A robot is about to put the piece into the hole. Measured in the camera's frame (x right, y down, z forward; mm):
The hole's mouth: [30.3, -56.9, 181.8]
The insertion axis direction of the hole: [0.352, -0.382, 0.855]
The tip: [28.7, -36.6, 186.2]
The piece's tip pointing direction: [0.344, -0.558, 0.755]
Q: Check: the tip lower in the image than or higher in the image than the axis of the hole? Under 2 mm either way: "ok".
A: Lower
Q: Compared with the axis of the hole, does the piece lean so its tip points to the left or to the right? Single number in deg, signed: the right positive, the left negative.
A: 0
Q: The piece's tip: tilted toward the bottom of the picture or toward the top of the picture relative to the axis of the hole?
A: Up
